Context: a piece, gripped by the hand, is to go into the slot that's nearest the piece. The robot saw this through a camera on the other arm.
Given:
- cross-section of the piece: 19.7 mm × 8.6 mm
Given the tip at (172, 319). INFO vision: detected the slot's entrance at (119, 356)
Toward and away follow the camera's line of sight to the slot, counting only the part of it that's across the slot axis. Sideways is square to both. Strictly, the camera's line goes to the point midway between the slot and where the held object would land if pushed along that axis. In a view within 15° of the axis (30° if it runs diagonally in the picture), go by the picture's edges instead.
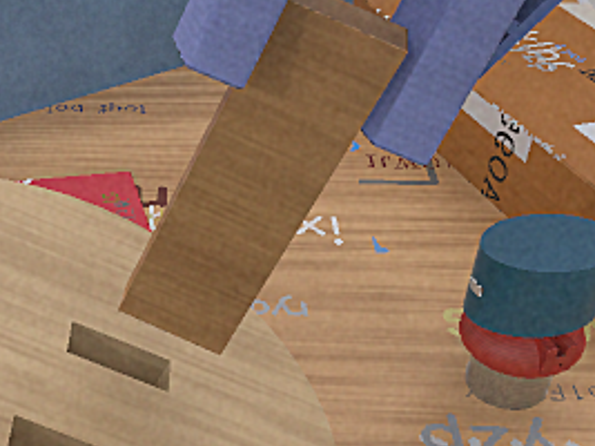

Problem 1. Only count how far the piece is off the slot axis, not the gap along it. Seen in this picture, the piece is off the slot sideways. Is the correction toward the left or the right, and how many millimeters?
Toward the left, 5 mm

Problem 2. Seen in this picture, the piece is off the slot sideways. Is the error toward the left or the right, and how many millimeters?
Toward the right, 5 mm

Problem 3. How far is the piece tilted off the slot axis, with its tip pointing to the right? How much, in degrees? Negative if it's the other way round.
2

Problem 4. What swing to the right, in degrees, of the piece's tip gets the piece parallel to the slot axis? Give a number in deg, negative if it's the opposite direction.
-2

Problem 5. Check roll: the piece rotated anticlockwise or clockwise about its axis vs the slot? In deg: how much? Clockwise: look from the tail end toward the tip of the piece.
7° clockwise

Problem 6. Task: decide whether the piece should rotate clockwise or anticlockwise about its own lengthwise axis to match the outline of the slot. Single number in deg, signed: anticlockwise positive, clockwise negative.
7

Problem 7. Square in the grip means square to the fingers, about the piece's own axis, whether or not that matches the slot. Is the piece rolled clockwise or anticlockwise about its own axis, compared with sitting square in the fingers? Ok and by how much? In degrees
8° clockwise

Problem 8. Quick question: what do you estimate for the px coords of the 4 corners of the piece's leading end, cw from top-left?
(126, 284), (225, 328), (219, 356), (117, 310)

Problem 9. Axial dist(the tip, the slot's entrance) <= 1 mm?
No

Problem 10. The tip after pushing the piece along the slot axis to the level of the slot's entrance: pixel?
(142, 367)

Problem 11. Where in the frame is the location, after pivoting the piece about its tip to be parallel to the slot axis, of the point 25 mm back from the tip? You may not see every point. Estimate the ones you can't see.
(240, 212)

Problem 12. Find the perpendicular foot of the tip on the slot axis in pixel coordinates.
(149, 308)
